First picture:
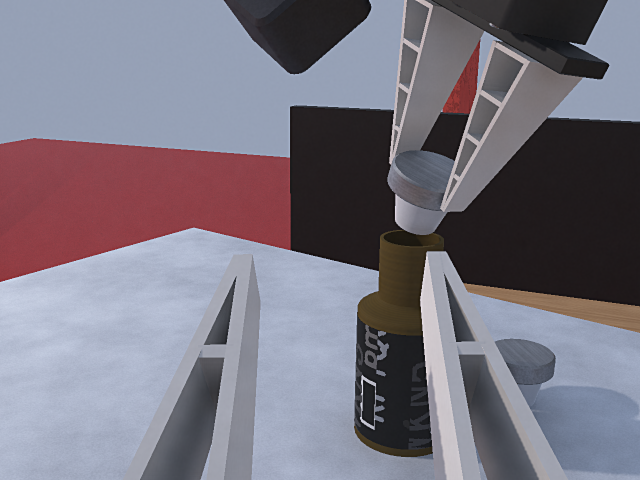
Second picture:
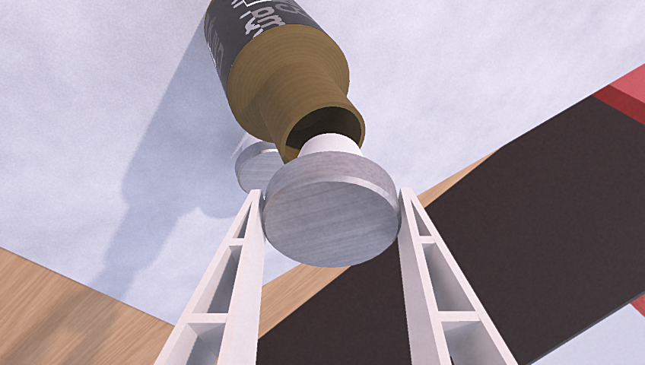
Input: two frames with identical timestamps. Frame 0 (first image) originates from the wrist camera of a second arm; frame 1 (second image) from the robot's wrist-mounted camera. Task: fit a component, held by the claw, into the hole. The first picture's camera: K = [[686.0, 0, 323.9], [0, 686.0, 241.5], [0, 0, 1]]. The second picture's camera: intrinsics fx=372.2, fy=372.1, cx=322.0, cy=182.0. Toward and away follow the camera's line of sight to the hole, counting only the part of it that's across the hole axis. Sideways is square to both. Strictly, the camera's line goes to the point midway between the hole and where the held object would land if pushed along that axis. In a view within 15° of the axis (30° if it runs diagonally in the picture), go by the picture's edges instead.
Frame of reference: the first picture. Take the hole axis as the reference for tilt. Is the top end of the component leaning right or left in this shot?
Right.
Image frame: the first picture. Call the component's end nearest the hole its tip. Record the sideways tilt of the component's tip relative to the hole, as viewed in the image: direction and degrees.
Left, 13°
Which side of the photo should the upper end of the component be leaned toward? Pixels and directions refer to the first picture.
The left.
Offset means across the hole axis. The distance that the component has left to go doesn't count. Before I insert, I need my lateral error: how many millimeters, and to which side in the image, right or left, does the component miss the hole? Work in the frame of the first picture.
1.1 mm, right
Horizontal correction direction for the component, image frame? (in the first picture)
left
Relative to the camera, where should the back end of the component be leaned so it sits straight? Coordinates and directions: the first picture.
Away from the camera
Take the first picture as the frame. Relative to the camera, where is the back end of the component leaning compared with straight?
Toward the camera
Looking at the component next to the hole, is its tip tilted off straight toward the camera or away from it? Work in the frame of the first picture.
Its tip is tilted off away from the camera.
